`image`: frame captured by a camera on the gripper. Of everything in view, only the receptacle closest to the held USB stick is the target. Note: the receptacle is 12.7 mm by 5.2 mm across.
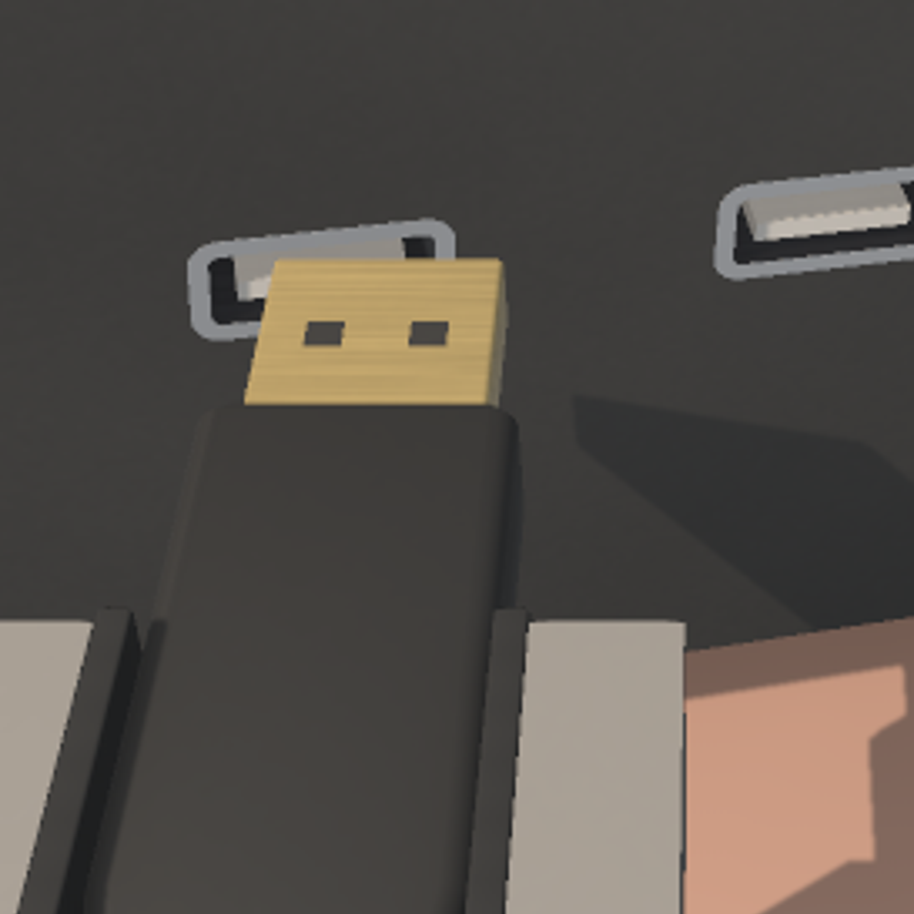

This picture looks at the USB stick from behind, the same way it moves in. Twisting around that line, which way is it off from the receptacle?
Counterclockwise.
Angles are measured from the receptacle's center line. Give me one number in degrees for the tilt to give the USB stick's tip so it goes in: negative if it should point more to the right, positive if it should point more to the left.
+14°
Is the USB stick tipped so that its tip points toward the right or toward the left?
Its tip points toward the right.
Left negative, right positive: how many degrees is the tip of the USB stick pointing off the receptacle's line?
14°
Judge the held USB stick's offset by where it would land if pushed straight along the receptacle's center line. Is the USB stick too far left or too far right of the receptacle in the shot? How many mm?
Right, 3.6 mm
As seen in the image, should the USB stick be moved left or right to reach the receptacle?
Left
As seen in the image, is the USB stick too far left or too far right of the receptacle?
Too far right
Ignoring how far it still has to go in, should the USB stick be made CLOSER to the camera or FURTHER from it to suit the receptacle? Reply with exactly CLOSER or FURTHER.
FURTHER
